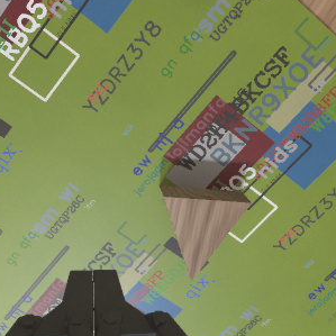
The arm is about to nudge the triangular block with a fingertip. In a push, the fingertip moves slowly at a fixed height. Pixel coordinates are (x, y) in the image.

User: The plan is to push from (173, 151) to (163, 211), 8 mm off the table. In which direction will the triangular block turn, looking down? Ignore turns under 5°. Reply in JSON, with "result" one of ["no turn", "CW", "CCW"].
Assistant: {"result": "CCW"}

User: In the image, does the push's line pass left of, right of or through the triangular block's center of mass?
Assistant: Left of it

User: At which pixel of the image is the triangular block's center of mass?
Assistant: (198, 221)
